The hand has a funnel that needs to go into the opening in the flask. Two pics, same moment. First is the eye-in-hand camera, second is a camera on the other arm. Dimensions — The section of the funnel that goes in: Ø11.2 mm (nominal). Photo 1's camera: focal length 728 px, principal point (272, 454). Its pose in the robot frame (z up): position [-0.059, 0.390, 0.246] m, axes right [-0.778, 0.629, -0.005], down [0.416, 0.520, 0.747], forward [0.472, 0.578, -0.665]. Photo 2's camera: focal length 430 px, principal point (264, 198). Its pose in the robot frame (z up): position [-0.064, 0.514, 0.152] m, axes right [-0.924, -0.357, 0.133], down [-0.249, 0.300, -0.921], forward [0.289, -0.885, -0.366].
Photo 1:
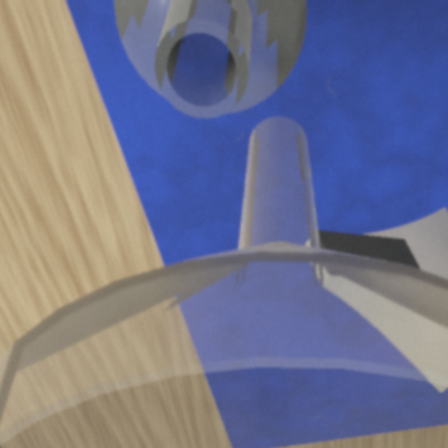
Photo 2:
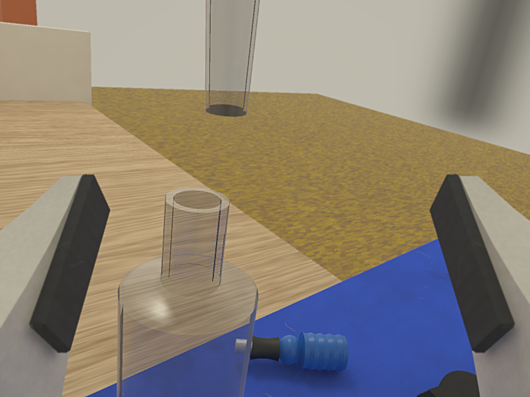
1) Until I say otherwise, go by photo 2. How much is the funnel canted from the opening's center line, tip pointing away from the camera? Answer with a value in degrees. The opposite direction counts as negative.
1

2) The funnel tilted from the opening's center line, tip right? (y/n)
Yes

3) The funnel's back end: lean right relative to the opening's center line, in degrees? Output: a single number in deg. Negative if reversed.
-2

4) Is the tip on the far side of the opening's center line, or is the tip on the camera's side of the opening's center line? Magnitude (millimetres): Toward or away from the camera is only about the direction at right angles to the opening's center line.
12.9 mm to the camera's side

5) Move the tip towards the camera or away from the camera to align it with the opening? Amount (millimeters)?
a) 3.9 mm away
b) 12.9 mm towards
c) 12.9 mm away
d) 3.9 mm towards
c

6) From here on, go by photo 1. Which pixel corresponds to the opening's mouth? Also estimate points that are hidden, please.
(201, 71)

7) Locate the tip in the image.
(278, 144)

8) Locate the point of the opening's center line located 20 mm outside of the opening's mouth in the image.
(193, 120)

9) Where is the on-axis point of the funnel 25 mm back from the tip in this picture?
(279, 239)

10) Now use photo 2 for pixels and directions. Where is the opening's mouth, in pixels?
(197, 199)

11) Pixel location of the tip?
(226, 111)

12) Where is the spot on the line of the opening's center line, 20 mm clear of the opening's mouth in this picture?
(204, 123)

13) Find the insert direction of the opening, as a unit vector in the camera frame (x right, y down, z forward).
[-0.13, 0.92, 0.37]

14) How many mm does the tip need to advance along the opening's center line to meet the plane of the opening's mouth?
25.9 mm

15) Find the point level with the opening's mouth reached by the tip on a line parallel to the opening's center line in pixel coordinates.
(215, 222)

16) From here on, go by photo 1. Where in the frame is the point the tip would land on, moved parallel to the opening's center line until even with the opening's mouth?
(278, 77)
